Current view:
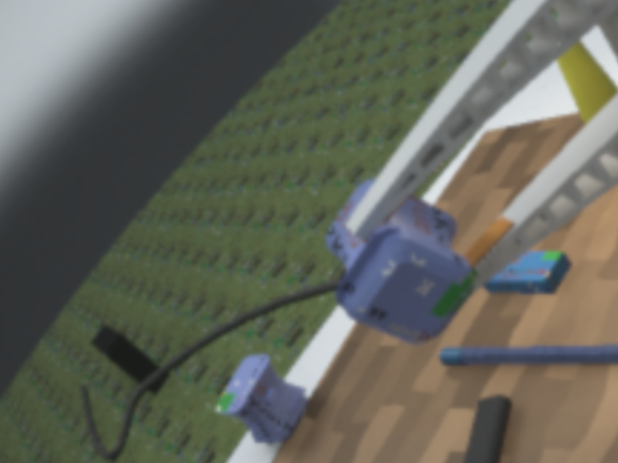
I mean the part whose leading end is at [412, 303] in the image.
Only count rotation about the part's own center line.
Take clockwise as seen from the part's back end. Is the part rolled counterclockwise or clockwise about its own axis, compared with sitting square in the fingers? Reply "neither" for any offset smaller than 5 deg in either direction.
Clockwise

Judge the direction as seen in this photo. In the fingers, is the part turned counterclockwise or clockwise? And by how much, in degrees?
Counterclockwise, 19 deg

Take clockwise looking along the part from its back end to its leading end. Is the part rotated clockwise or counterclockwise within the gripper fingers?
Clockwise
